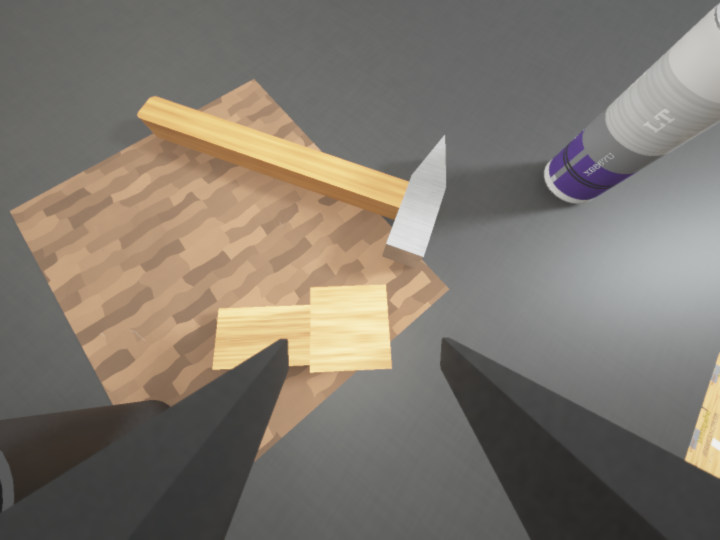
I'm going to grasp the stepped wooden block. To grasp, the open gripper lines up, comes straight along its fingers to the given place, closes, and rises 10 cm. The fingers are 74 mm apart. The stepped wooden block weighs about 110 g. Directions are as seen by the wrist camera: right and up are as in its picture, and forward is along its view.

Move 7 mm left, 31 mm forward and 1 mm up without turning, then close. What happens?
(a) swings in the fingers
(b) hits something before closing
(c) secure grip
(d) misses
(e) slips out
c

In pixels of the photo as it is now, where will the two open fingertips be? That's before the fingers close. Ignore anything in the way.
(291, 335) and (414, 335)

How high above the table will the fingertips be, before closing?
54 mm

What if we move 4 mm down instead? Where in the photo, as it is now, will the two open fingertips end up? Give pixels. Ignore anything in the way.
(288, 360) and (440, 359)
